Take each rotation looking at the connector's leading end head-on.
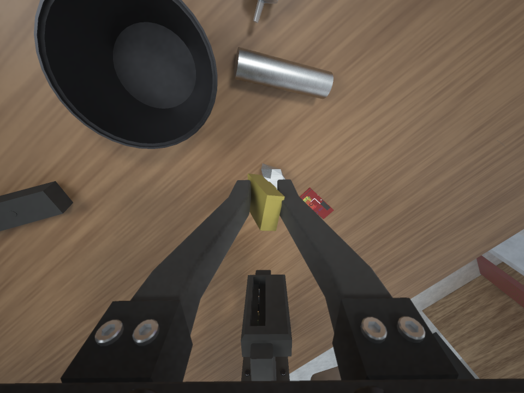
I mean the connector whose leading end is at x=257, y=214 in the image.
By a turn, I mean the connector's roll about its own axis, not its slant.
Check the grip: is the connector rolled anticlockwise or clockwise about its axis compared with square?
clockwise
